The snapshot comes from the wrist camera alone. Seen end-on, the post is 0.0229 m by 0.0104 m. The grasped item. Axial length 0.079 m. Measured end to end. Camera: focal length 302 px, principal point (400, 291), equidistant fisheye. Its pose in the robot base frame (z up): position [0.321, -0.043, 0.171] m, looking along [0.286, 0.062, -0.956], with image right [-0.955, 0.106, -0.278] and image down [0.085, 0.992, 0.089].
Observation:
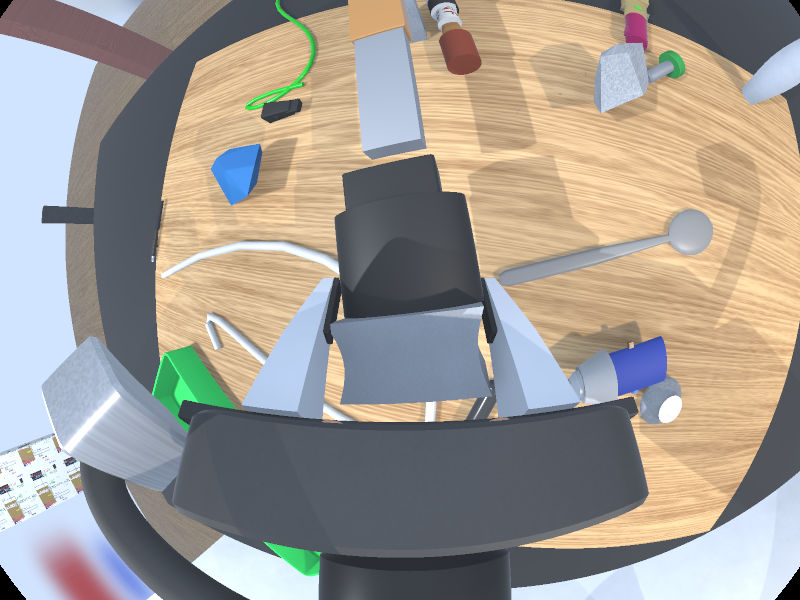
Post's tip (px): (394, 149)
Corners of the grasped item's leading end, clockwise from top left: (340, 173), (433, 153), (439, 173), (360, 189)
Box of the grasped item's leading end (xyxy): [340, 153, 439, 189]
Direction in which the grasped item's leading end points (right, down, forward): [-0.14, -0.99, -0.02]
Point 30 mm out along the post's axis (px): (403, 224)
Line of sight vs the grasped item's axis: 68 deg
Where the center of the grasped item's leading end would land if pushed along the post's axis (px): (390, 149)
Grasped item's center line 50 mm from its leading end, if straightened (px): (407, 305)
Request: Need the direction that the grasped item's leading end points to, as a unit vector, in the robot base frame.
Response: [0.04, -1.00, -0.04]
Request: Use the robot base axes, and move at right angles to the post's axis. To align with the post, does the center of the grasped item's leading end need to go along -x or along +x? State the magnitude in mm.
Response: -x, 1.6 mm
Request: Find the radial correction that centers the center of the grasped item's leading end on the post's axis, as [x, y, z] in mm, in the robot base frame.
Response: [-1.6, 0.0, -0.9]
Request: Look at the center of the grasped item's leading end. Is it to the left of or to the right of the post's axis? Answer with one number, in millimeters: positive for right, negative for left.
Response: -1.8
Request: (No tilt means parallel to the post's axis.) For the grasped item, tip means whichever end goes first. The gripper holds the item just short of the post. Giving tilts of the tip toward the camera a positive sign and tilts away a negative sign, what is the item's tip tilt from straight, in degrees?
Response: -3°
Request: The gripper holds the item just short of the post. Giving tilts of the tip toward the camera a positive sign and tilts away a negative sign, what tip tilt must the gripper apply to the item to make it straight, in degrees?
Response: +3°
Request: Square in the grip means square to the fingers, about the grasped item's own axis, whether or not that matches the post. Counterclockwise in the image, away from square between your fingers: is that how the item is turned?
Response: Yes
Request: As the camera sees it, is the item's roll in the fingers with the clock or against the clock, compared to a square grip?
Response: against the clock
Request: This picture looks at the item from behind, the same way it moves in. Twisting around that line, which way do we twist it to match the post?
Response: Counterclockwise.
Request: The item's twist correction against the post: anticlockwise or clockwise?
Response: The twist correction is anticlockwise.
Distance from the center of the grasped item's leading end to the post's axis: 1.8 mm
